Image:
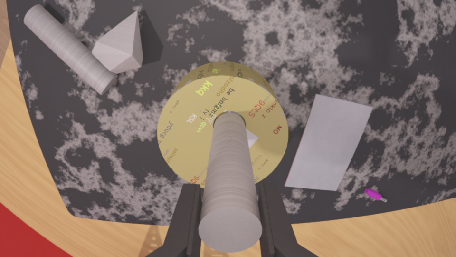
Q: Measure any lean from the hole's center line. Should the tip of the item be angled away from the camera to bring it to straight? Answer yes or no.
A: no
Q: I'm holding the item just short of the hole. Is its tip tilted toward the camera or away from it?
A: Away from the camera.
